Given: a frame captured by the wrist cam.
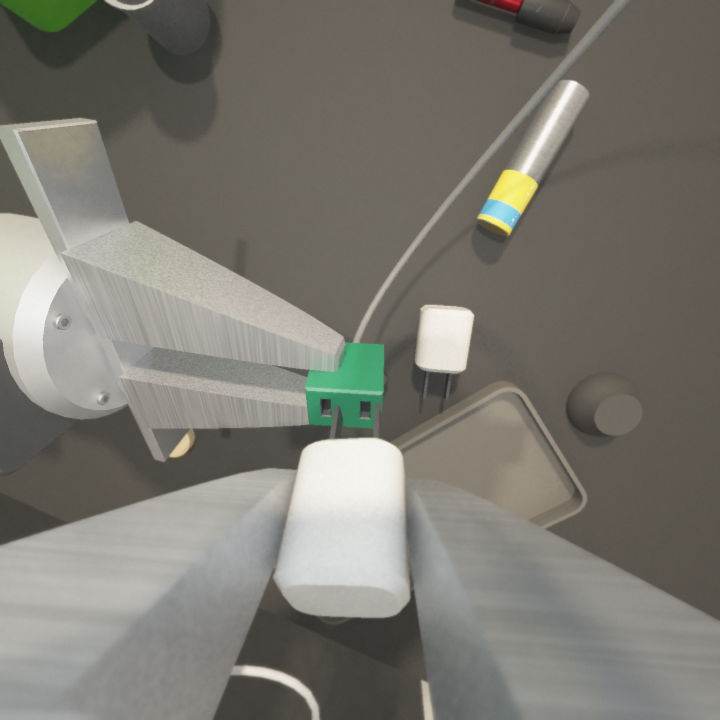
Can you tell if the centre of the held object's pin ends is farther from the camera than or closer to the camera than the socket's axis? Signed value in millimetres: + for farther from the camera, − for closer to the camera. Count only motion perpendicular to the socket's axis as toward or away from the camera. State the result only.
-0.6
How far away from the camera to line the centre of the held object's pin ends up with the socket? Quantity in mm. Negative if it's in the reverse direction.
+0.6
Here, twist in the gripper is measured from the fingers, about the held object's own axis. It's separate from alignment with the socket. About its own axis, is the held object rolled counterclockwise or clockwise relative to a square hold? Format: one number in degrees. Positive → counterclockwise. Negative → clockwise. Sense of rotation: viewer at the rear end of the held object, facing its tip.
+10
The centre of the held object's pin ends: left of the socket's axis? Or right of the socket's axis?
Right
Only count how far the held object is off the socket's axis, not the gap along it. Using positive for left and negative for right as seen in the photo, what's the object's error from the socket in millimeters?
-4.2 mm
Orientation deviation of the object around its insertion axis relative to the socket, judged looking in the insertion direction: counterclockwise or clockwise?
counterclockwise
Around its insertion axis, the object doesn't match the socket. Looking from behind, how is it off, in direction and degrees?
Counter-clockwise by 10°
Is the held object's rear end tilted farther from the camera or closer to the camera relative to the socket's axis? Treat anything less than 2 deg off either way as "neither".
neither
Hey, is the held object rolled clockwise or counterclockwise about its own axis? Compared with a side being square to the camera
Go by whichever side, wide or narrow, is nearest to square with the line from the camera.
Counterclockwise
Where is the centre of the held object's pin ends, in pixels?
[358, 409]
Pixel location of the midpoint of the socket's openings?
[345, 409]
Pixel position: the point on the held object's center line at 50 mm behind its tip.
[342, 588]
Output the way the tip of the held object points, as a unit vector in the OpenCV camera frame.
[0.07, -0.63, 0.77]
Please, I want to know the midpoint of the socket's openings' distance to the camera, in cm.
11.3 cm
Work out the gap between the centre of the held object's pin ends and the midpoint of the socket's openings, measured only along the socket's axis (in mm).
0.2 mm
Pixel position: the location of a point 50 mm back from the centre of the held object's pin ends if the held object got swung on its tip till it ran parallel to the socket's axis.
[342, 587]
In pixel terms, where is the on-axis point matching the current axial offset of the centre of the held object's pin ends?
[345, 409]
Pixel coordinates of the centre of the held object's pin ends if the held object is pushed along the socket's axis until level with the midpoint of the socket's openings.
[358, 409]
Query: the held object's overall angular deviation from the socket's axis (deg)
1 deg
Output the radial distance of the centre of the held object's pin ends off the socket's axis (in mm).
4.2 mm
